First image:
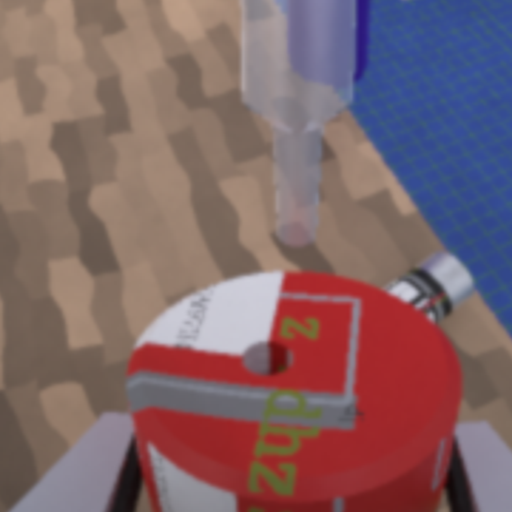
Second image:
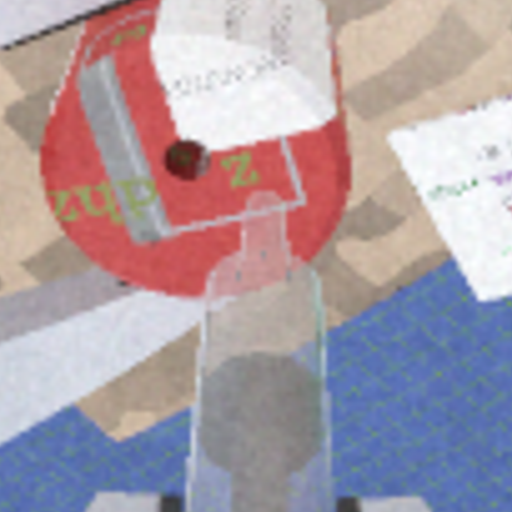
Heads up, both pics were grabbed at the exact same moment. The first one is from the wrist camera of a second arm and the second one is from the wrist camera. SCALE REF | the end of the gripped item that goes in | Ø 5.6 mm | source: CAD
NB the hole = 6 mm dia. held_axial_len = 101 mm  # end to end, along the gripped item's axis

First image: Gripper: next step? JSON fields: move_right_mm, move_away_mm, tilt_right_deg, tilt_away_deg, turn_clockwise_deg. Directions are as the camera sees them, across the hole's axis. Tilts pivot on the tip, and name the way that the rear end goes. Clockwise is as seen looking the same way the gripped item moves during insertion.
{"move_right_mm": -3.6, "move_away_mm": -8.9, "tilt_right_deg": 0, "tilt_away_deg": 0, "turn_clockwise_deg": 0}
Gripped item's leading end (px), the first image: (296, 235)
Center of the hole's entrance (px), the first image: (267, 357)
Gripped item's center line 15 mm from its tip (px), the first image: (297, 126)
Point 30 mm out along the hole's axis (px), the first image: (262, 144)
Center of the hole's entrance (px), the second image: (187, 159)
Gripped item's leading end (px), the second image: (264, 206)
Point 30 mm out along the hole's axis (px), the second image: (169, 288)
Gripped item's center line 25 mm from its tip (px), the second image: (262, 327)
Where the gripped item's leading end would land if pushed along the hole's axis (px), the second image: (265, 158)
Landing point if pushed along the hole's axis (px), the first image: (296, 310)
